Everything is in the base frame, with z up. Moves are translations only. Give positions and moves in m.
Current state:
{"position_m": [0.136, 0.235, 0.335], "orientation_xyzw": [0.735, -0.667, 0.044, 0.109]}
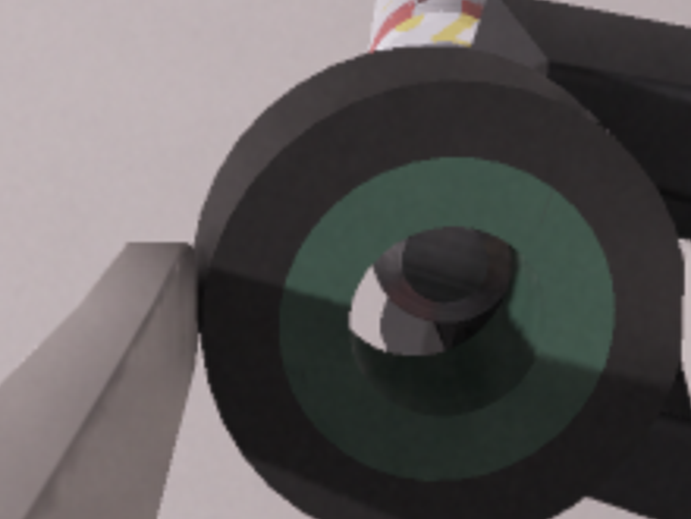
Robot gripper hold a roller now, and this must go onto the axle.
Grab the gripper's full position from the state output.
[0.136, 0.235, 0.335]
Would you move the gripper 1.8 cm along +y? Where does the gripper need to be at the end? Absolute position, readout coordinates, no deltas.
[0.136, 0.253, 0.335]
